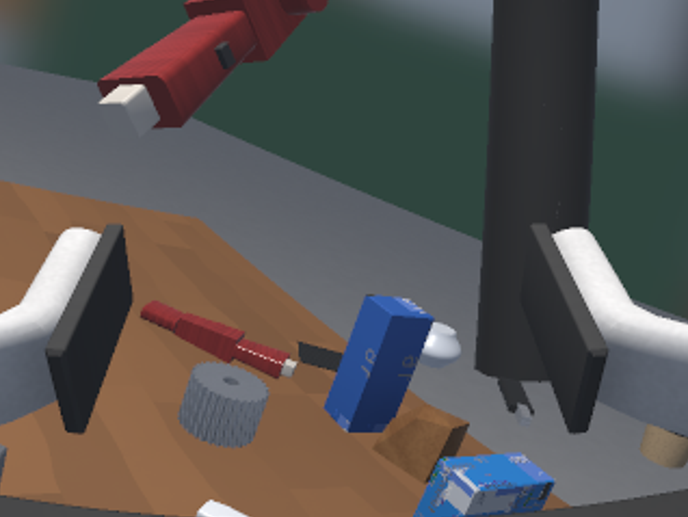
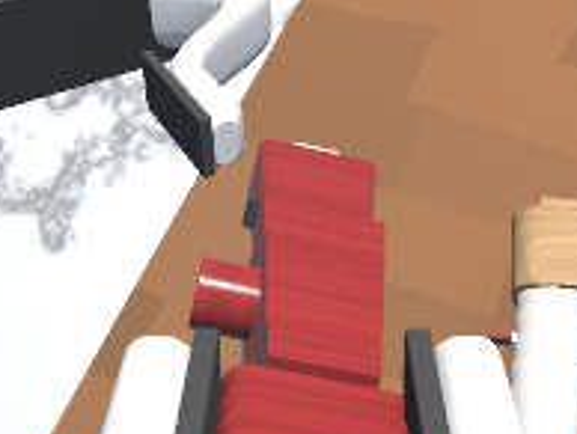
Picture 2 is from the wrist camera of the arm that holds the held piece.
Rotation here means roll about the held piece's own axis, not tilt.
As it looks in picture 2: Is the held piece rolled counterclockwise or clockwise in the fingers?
clockwise
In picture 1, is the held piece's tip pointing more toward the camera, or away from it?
toward
